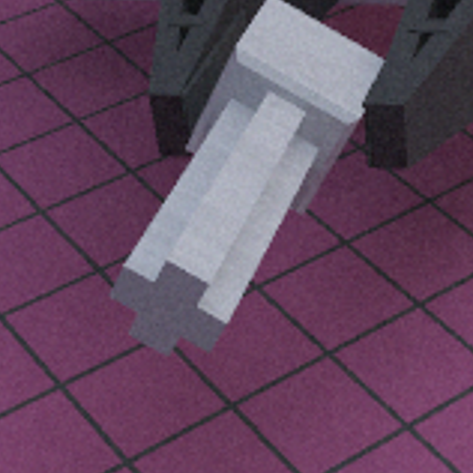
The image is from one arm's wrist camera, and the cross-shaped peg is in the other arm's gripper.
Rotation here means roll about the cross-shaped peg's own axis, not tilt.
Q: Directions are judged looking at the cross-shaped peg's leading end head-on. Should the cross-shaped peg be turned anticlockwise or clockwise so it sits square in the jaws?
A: anticlockwise
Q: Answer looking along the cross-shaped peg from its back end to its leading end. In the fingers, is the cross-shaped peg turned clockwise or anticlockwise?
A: anticlockwise
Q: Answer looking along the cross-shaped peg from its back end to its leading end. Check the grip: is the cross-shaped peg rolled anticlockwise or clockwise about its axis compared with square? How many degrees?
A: 31° anticlockwise
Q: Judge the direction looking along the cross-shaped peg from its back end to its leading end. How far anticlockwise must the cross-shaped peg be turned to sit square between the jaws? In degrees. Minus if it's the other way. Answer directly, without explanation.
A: -31
